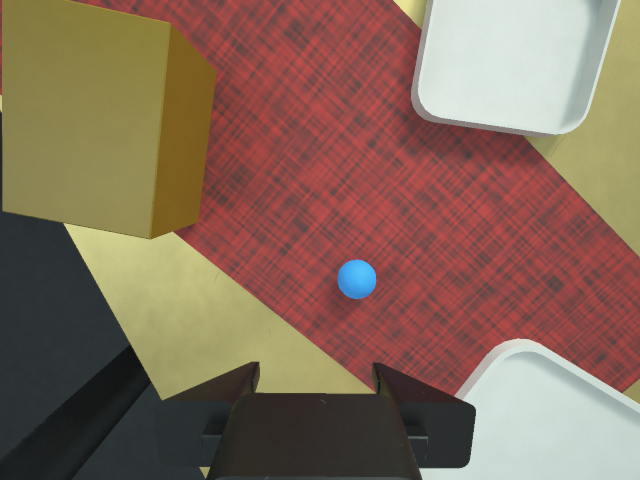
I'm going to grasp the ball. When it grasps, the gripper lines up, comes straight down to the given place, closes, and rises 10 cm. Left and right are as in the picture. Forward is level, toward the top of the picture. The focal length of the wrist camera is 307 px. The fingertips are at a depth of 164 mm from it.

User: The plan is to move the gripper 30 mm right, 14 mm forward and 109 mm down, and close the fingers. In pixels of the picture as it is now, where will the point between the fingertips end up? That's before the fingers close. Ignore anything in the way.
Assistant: (351, 278)

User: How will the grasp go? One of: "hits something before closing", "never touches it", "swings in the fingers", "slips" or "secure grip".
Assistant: secure grip
